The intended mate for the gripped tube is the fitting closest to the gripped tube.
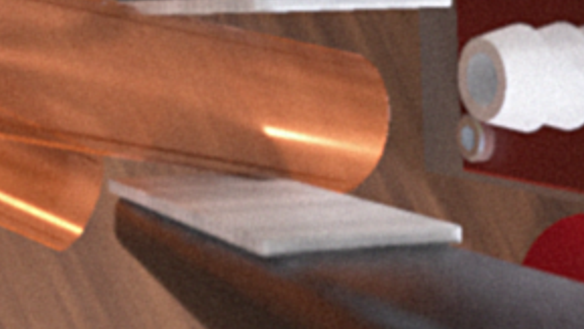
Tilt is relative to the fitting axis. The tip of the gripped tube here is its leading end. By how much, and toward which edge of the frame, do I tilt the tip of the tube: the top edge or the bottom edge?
12° toward the top edge
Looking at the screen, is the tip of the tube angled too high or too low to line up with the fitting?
Too low
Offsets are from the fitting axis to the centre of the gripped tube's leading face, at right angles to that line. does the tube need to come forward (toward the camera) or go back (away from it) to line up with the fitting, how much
back, 3.5 mm
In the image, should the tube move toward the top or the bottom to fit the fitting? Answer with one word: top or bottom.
top
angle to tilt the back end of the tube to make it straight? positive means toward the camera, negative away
-10°
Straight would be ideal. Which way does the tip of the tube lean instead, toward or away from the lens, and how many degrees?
Away from the lens, 10°
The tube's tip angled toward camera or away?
away
